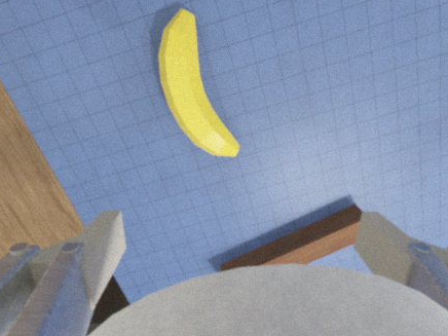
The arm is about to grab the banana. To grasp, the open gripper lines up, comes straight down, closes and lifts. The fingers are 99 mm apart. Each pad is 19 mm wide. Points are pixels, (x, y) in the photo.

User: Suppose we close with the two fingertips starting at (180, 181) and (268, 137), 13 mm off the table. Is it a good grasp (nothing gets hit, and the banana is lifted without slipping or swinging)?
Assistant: No.
